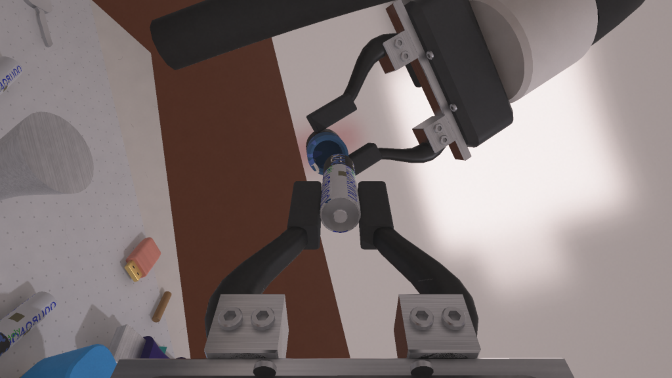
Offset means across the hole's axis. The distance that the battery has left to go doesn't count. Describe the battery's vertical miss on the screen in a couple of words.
Too far down
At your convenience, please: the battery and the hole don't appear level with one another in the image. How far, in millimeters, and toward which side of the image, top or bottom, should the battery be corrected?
Toward the top, 1 mm
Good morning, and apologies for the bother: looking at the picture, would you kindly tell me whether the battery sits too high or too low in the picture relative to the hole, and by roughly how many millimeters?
Too low, by 1 mm
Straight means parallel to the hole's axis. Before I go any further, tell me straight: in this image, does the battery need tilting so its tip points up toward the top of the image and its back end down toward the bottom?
No
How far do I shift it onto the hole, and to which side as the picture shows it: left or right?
3 mm to the left
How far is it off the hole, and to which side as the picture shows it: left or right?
3 mm to the right
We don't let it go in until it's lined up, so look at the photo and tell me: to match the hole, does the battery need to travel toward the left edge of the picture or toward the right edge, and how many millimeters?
Toward the left edge, 3 mm
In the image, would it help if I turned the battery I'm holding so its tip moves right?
No
